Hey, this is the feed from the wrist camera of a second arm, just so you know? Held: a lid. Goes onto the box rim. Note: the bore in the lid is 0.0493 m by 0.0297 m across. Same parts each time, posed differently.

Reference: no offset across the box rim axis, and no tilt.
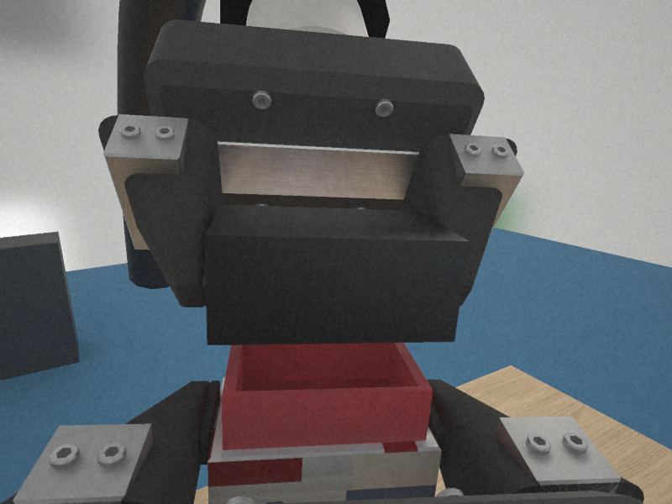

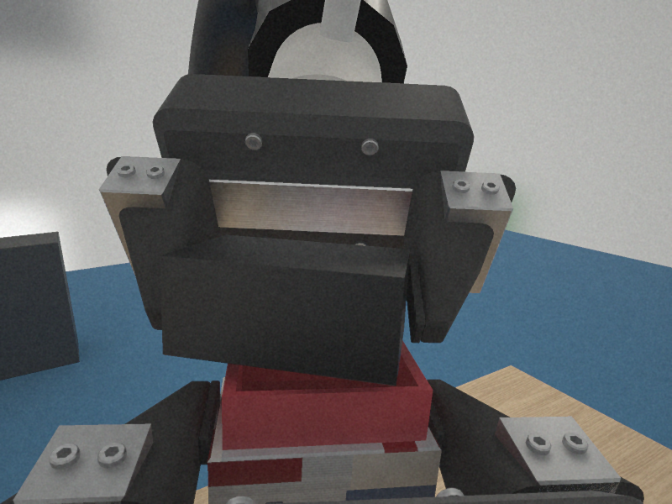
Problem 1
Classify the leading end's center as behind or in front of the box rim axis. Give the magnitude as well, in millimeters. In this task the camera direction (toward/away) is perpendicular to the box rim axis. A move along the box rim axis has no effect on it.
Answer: behind, 0.5 mm

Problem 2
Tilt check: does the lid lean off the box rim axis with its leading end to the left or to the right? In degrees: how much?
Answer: right, 1 degree

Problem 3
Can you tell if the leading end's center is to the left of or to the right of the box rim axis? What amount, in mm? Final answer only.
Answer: left, 7.5 mm
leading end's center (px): (295, 341)
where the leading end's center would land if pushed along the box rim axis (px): (294, 359)

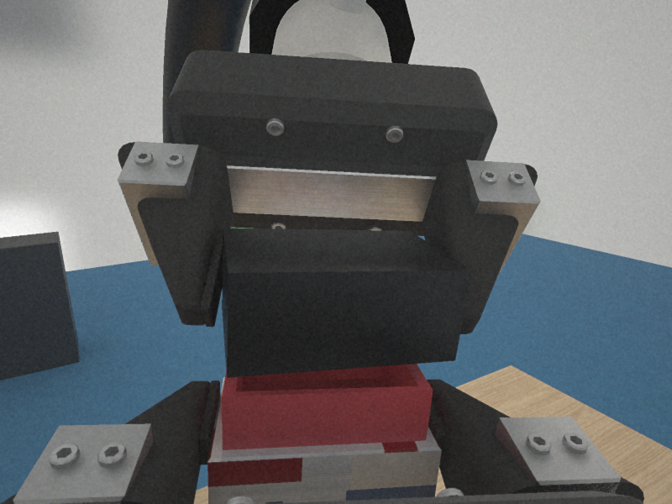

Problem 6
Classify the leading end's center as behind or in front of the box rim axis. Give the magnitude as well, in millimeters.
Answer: behind, 2.1 mm

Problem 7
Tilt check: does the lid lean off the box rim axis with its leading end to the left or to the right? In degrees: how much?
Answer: left, 2 degrees

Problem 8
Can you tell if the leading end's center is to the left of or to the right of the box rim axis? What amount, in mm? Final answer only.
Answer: right, 1.3 mm
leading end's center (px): (330, 333)
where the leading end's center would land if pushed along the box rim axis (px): (329, 357)

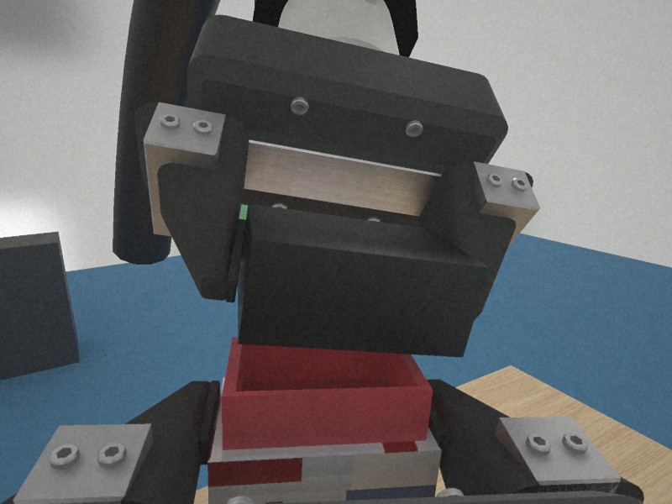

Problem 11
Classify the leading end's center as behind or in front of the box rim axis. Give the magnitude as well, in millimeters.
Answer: behind, 4.4 mm

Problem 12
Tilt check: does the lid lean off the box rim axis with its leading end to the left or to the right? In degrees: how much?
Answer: left, 7 degrees

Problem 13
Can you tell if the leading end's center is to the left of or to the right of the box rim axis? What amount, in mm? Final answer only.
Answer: right, 3.9 mm
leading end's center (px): (341, 318)
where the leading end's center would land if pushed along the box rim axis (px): (339, 353)

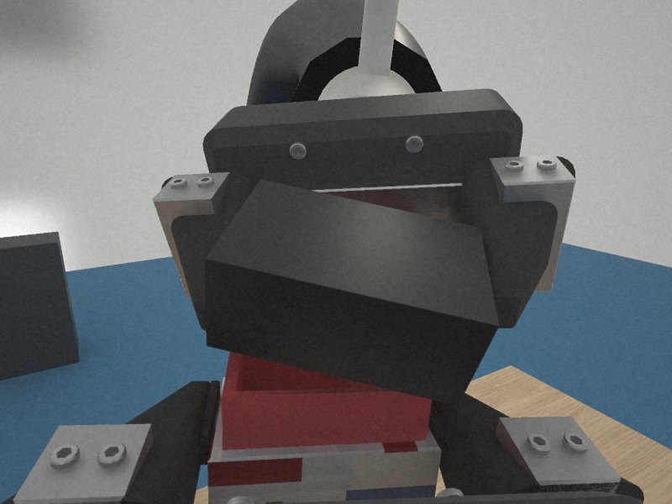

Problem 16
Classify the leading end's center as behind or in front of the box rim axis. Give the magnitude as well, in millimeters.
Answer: in front, 5.3 mm

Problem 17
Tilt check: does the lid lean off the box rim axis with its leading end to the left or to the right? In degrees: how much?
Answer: left, 6 degrees

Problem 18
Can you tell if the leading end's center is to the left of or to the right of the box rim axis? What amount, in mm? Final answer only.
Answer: right, 4.0 mm
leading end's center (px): (342, 321)
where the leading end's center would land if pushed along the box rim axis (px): (339, 373)

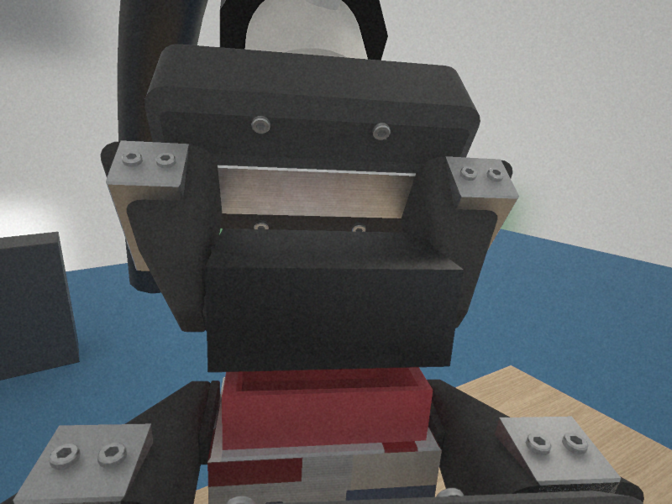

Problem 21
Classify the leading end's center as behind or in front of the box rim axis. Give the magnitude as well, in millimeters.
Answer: behind, 0.4 mm

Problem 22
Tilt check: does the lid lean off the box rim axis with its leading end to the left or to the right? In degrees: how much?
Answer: 0 degrees

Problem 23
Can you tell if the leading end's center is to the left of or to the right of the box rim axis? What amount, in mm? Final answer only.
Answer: left, 0.1 mm
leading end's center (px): (324, 335)
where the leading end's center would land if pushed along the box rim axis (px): (323, 360)

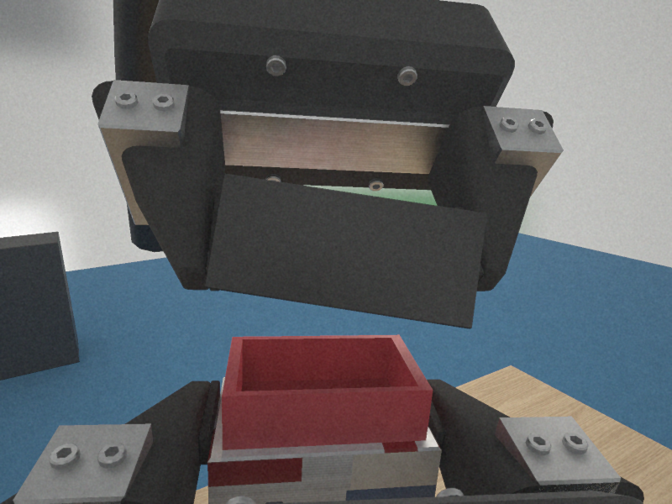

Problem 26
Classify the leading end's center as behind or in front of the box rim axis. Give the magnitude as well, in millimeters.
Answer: in front, 5.3 mm

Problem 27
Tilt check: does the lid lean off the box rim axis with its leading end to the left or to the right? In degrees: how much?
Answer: left, 5 degrees

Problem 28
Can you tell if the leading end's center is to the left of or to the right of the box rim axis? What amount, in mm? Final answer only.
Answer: right, 2.6 mm
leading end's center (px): (337, 304)
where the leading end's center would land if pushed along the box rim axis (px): (333, 372)

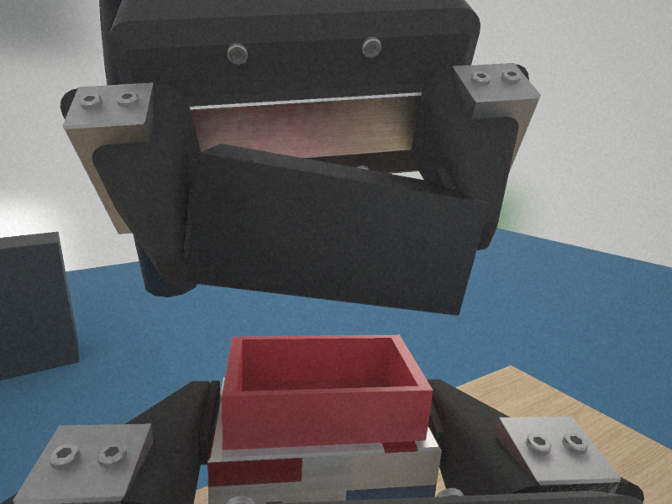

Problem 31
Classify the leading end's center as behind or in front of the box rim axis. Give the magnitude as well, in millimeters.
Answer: in front, 6.8 mm

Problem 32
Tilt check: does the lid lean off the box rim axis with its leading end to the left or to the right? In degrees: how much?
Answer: left, 7 degrees

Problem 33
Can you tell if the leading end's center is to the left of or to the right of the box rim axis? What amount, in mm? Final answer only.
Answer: left, 1.9 mm
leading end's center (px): (320, 272)
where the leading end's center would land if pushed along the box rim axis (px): (315, 374)
